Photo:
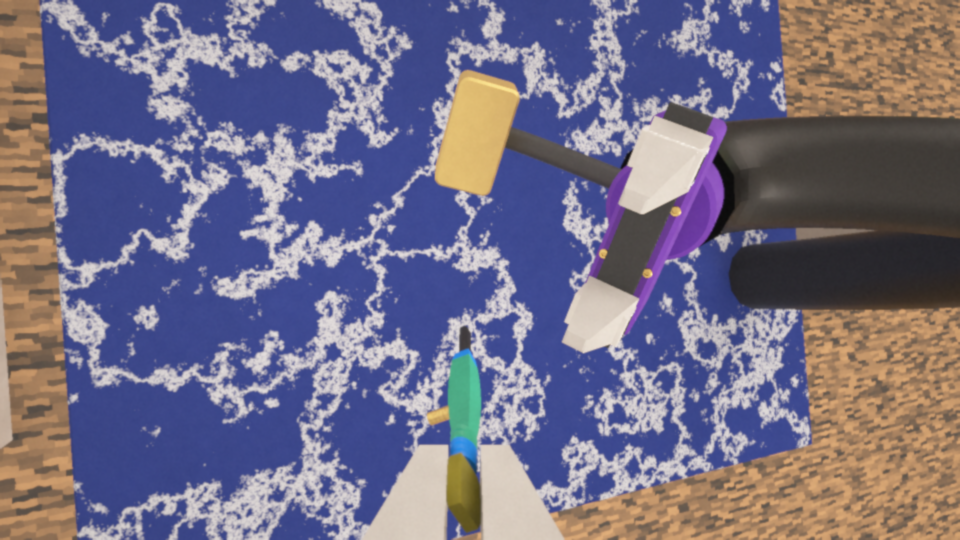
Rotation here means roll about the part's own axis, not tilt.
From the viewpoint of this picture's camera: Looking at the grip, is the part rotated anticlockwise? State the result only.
Yes
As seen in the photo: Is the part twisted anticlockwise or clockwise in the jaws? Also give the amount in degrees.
25° anticlockwise
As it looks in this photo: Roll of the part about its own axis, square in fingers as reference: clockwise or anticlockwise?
Anticlockwise
